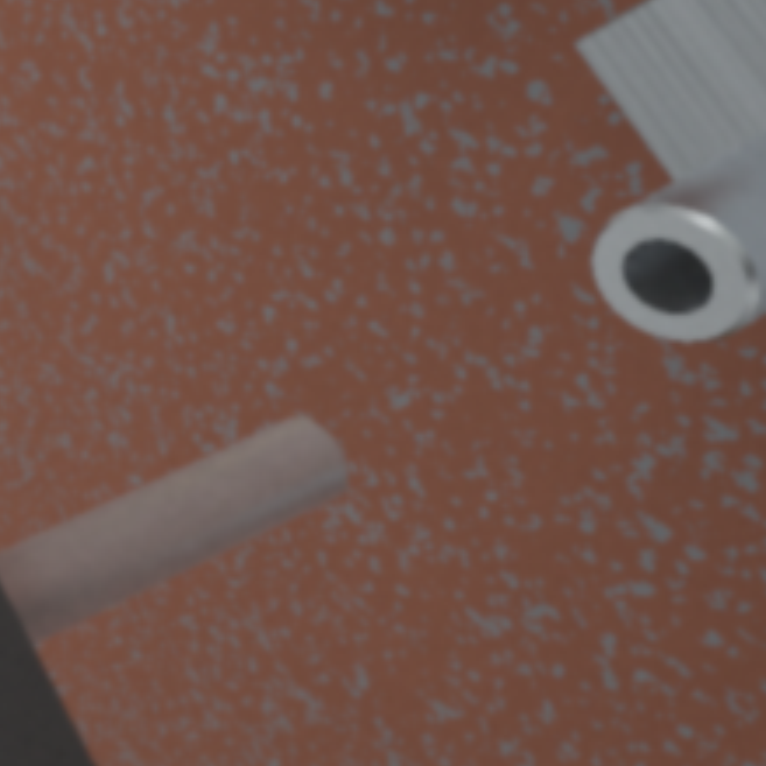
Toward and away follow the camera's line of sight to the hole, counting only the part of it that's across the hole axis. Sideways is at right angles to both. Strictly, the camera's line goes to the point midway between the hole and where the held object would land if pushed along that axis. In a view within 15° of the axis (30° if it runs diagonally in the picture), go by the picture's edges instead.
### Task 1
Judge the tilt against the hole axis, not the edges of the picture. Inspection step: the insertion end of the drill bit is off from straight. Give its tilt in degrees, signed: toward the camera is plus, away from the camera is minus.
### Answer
2°

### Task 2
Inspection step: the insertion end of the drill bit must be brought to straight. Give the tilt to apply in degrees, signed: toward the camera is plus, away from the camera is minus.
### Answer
-2°

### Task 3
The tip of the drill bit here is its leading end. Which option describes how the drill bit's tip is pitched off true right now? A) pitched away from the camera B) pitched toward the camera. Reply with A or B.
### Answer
B

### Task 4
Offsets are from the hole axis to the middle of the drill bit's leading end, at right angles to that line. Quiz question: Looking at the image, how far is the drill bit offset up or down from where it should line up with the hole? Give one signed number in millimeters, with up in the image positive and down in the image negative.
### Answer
+1 mm

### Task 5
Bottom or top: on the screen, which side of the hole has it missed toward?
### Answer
top

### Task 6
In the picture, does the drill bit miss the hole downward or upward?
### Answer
It misses upward in the picture.

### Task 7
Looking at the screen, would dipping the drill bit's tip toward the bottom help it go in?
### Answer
No

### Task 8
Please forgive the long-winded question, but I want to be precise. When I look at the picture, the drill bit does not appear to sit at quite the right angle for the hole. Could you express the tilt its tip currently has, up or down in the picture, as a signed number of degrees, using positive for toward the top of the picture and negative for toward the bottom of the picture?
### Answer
-4°
